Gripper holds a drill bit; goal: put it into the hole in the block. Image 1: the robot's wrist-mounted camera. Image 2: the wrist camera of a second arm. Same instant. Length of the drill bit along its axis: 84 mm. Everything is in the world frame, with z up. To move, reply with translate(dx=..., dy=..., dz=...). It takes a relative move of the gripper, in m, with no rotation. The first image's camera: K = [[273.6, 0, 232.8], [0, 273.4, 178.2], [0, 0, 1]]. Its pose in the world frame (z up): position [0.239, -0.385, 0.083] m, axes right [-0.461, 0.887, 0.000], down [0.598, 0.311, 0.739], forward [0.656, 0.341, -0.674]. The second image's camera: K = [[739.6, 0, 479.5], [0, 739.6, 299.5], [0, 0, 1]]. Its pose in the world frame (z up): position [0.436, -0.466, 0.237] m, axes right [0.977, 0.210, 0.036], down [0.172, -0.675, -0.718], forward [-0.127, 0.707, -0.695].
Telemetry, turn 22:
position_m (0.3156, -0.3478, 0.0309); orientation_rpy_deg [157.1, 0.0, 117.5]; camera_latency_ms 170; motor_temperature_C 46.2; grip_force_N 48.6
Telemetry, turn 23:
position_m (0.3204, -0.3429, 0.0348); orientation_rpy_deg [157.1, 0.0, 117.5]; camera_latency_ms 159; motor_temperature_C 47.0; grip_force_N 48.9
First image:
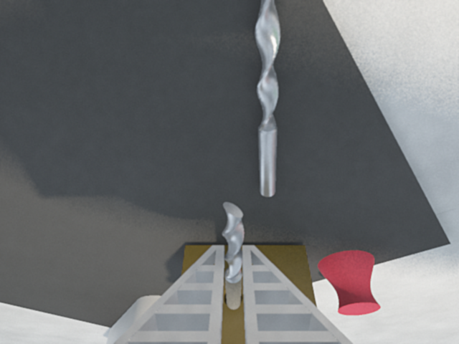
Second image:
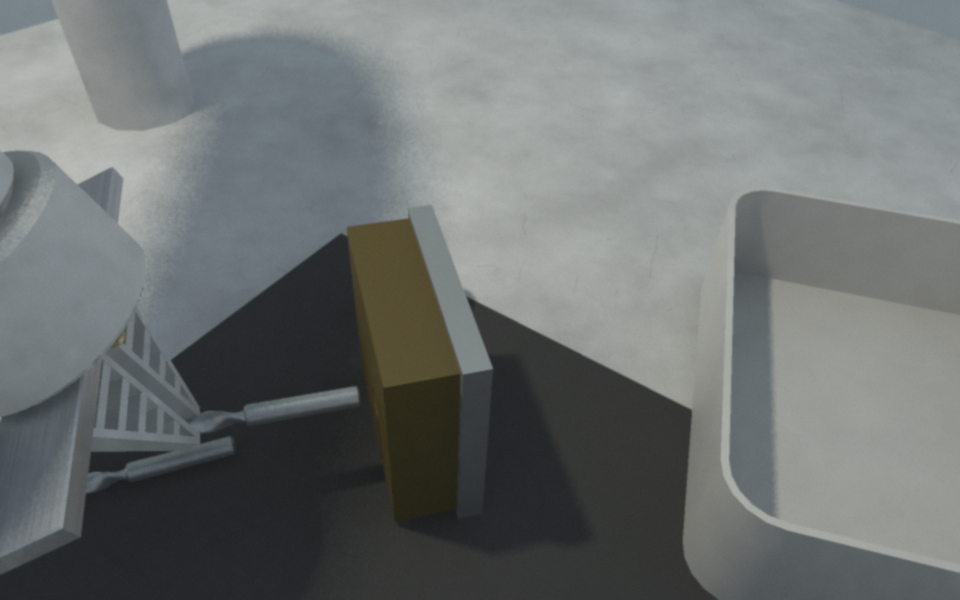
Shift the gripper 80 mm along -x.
translate(dx=-0.0800, dy=0.0000, dz=0.0000)
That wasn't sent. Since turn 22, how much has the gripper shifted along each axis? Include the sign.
(0.0048, 0.0049, 0.0039)
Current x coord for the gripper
0.3204 m
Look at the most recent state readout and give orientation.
[157.1, 0.0, 117.5]
